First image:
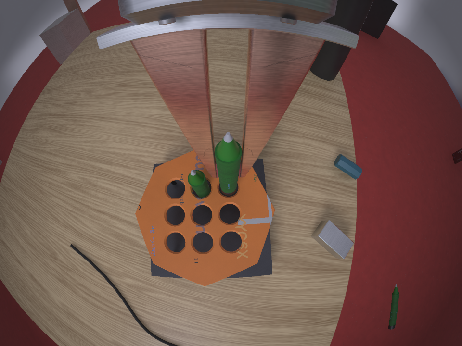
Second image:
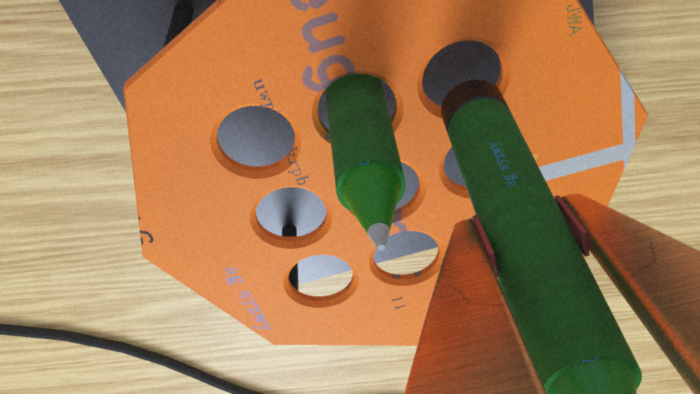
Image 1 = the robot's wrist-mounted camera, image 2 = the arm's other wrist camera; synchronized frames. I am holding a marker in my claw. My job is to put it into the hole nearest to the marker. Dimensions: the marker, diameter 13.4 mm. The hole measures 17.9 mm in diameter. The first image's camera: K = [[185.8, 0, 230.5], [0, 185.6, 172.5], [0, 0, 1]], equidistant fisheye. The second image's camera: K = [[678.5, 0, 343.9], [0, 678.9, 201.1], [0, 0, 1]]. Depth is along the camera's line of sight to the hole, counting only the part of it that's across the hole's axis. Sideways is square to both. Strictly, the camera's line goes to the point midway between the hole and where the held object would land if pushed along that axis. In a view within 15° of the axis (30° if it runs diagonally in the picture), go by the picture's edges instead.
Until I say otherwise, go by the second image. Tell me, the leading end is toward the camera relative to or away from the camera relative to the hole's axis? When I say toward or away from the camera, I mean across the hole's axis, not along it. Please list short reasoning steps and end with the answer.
The second image: leading end at (471, 105), hole at (463, 80)
The first image: leading end at (228, 187), hole at (228, 186)
Let g be the gap along the axis, d the offset away from the second image's camera, and s the offset to the right in the second image
s ≈ -0.6 mm
In the second image it looks 5.3 mm out along the axis: 0.53 g + 0.85 d = 5.3
In the first image it looks -1.3 mm out along the axis: 0.26 g - 0.95 d + 0.2 s = -1.3
Solving: g = 5.6 mm, d = 2.8 mm
=> Away
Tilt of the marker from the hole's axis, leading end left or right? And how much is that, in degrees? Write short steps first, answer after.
Leading end at (471, 105)
50 mm back along its center line: (541, 270)
If it were straight, that would be at (541, 270)
The difference has a component of 0.0 px left
At about 6.54 px/mm, that's 0.0 / 6.54 = 0.0 mm
Its back end leans asin(0.0 / 50) = 0° that way
=> 0 degrees
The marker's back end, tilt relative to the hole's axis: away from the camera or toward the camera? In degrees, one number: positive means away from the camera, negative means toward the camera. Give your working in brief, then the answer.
If it were straight, the marker would be seen about 34° from end-on
It's seen about 34° from end-on
Its back end leans 34 - 34 = 0°
=> 0
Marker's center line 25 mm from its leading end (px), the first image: (228, 179)
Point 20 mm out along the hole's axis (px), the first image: (228, 179)
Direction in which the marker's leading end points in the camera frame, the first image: [-0.01, 0.33, 0.95]
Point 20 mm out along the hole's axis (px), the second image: (485, 131)
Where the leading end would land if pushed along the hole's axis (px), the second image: (465, 91)
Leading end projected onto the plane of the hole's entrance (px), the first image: (228, 189)
